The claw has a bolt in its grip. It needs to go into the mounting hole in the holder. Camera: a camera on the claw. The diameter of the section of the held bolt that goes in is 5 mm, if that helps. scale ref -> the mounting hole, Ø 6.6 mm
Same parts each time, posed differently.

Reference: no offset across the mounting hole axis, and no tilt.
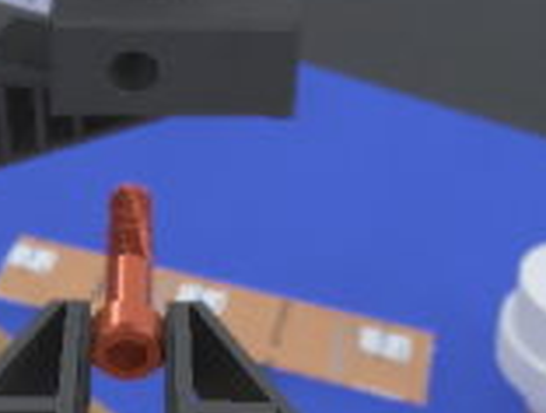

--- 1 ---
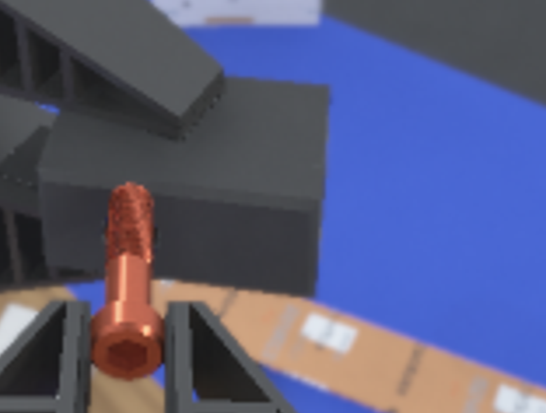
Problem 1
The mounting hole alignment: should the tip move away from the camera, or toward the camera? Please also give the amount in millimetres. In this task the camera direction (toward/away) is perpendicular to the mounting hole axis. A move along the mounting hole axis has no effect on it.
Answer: away, 6.8 mm

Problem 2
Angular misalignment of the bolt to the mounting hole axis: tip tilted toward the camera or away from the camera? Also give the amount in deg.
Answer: away, 5 deg
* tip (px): (130, 200)
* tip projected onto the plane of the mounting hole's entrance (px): (132, 192)

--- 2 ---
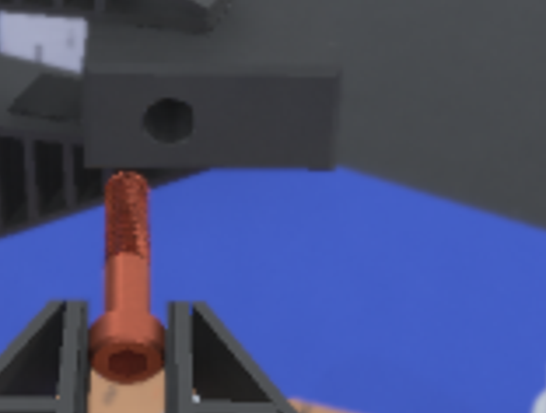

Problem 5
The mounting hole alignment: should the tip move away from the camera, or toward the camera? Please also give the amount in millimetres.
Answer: away, 3.4 mm

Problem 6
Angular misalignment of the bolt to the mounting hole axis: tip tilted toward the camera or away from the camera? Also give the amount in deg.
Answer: toward, 13 deg
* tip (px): (126, 187)
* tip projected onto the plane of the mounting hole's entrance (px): (129, 98)
